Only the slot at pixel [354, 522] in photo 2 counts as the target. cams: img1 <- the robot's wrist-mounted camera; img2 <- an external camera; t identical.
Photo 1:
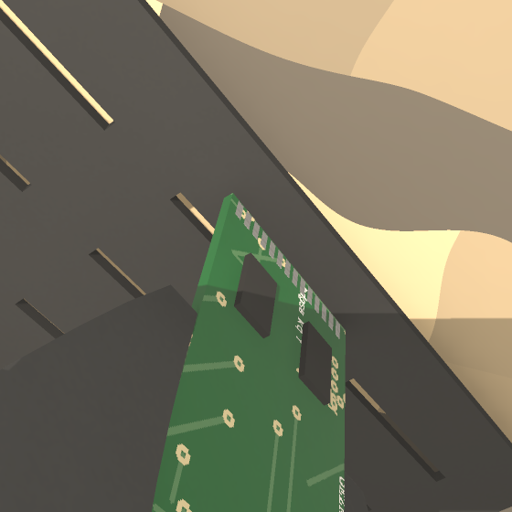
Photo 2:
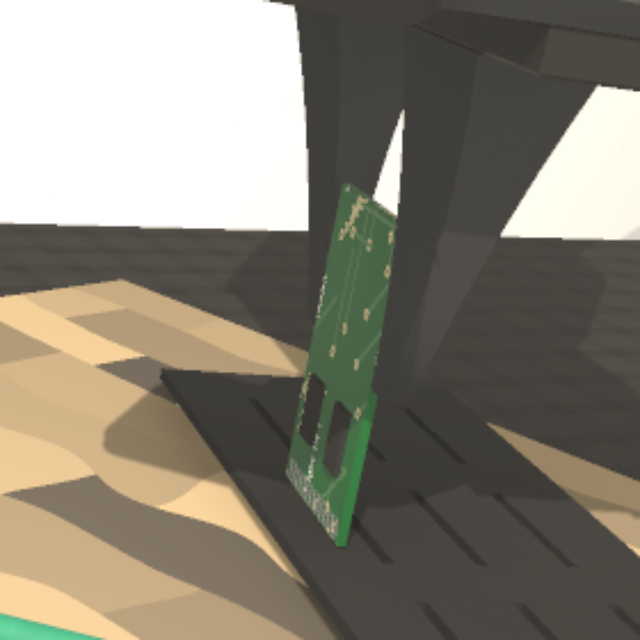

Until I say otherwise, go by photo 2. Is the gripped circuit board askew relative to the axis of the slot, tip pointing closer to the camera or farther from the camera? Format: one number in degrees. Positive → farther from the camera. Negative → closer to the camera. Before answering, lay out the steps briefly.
Tip at (313, 509)
50 mm back along its center line: (373, 220)
If it were straight, that would be at (371, 221)
The difference has a component of 1.2 px farther from the camera
At about 1.28 px/mm, that's 1.2 / 1.28 = 0.9 mm
Its rear end leans asin(0.9 / 50) = 1° that way, so its tip points closer to the camera
Final answer: -1
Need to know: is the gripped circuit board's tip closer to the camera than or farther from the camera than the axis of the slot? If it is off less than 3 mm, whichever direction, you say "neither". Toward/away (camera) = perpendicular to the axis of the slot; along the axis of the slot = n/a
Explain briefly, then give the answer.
Photo 2: tip at (313, 509), slot at (354, 522)
Photo 1: tip at (288, 267), slot at (242, 267)
Let g be the gap along the axis, d the offset away from photo 2's camera, and s the offset to the right in photo 2
s ≈ -7.1 mm
In photo 2 it looks 0.7 mm out along the axis: 0.93 g + 0.38 d + 0.01 s = 0.7
In photo 1 it looks -1.6 mm out along the axis: 0.58 g + 0.74 d + 0.35 s = -1.6
Solving: g = 0.5 mm, d = 0.8 mm
Final answer: neither
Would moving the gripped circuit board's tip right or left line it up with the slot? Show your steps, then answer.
Tip at (313, 509), slot at (354, 522)
Gap along the axis ≈ 0.4 mm
Pushed straight in, it lands at (313, 511)
Its miss has a component of 42.4 px left
Scale that way ≈ 5.94 px/mm
Offset = 42.4 / 5.94 = 7.1 mm
Final answer: right
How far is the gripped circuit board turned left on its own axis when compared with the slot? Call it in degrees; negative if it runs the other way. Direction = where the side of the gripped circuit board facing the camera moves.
3
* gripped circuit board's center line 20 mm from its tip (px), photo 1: (277, 357)
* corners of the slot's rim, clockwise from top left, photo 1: (169, 199), (180, 192), (307, 328), (297, 334)
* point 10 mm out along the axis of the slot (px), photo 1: (233, 307)
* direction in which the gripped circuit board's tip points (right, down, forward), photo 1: [0.01, -0.55, 0.84]
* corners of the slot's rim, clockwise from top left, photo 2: (318, 485), (329, 485), (394, 563), (382, 562)
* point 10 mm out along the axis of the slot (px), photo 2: (366, 467)
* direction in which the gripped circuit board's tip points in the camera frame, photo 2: [-0.17, 0.92, 0.35]
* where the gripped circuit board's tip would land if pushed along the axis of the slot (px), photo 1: (288, 266)
